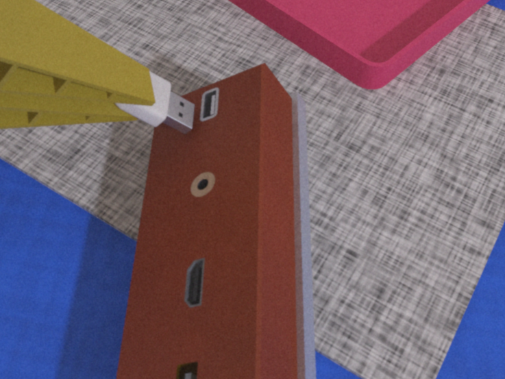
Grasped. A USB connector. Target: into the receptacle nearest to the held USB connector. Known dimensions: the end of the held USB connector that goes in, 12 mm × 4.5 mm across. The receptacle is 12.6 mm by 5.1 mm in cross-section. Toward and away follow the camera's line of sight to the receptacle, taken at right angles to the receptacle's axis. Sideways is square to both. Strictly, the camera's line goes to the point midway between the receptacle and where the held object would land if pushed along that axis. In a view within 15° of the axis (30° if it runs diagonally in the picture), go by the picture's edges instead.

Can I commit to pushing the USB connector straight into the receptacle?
No. Tilt the USB connector's back end 17° to the right and 12° nearer to the camera, pivoting on its tip. Move the USB connector 9.1 mm to the right and 1.5 mm further from the camera. Then push it straight in.

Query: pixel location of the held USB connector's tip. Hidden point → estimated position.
x=190, y=119

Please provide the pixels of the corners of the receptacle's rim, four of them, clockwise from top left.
x=205, y=94, x=216, y=89, x=214, y=114, x=202, y=118

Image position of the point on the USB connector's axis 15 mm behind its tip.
x=156, y=101

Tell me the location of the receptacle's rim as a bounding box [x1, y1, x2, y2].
[202, 89, 216, 118]

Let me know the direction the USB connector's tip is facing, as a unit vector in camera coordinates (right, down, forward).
[0.81, 0.42, 0.42]

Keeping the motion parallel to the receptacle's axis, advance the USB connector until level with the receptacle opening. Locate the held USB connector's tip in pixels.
x=193, y=122

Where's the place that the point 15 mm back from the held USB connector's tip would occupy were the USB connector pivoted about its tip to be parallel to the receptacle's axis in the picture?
x=167, y=94
